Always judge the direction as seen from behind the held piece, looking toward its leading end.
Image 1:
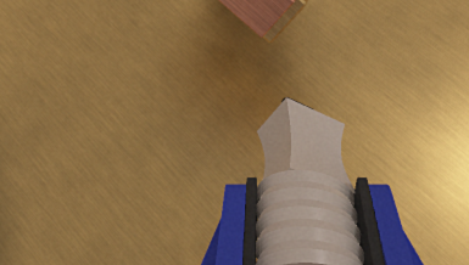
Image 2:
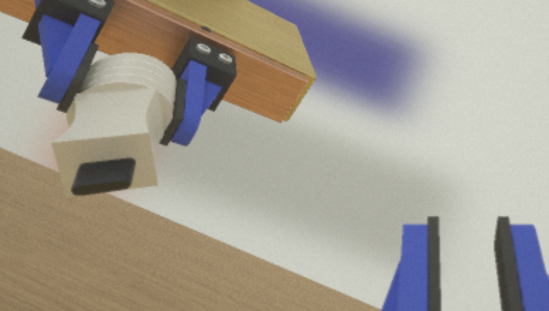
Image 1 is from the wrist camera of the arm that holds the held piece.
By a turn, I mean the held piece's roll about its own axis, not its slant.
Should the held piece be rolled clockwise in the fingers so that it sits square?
No
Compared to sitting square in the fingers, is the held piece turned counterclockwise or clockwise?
Clockwise
